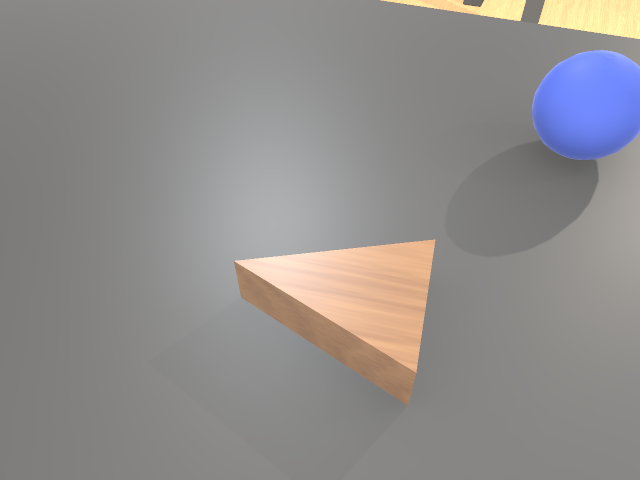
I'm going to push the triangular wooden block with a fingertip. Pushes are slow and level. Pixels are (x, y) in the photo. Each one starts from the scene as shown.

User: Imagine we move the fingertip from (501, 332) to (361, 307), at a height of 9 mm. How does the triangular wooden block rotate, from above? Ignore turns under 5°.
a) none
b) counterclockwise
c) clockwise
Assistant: a

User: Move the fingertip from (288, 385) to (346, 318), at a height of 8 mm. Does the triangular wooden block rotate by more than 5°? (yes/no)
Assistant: no

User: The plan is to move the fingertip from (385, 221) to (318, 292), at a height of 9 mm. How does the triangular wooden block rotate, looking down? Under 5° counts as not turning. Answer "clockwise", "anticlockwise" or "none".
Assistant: anticlockwise
